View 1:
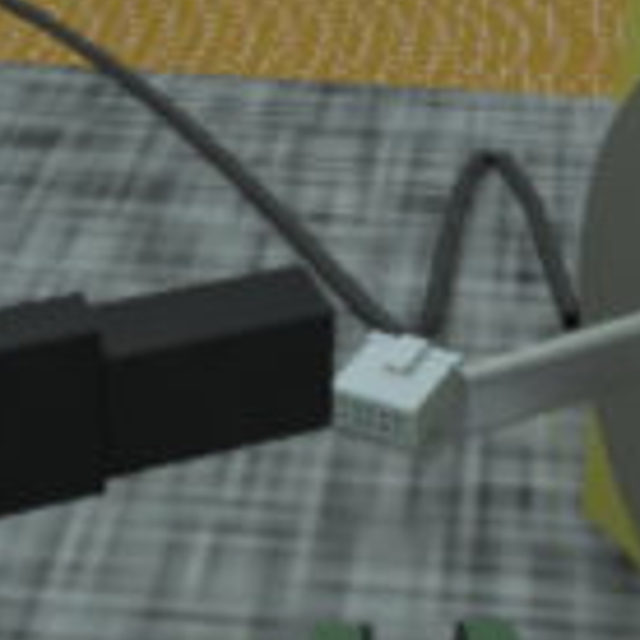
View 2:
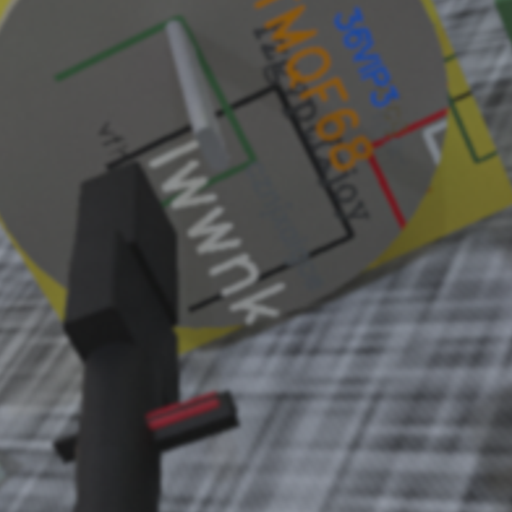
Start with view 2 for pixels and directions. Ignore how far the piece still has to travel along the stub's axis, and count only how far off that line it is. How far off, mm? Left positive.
12.7 mm

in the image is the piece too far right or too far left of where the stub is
too far left

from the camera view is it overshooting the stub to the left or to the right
to the left

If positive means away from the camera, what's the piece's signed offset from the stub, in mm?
+2.6 mm

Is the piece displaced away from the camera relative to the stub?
Yes

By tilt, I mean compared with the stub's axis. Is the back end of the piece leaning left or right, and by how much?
Left, 5°
